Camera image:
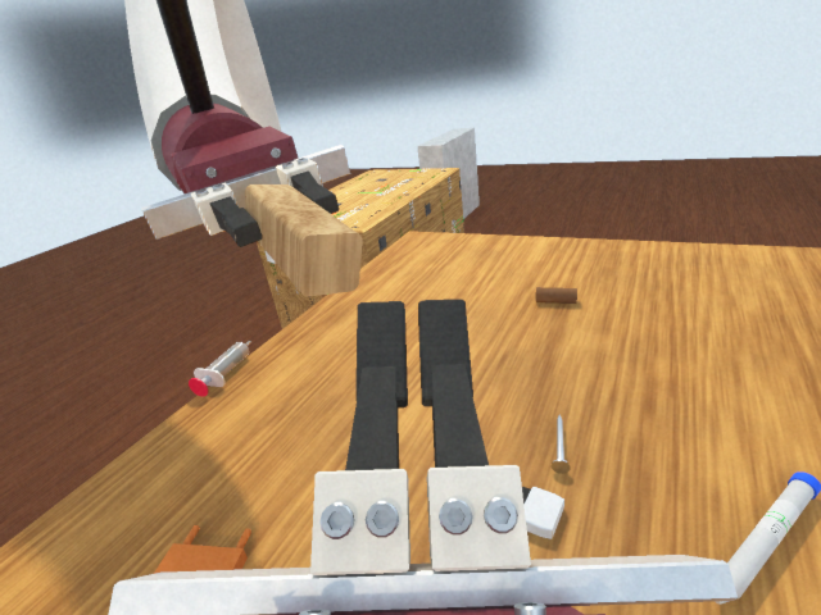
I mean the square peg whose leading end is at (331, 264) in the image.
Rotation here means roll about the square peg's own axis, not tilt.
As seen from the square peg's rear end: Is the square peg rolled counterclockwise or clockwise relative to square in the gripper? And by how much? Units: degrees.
18° counterclockwise
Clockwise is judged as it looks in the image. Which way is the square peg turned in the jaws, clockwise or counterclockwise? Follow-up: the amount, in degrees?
18° clockwise
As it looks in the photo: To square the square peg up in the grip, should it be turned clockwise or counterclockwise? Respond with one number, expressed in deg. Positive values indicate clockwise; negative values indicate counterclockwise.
-18
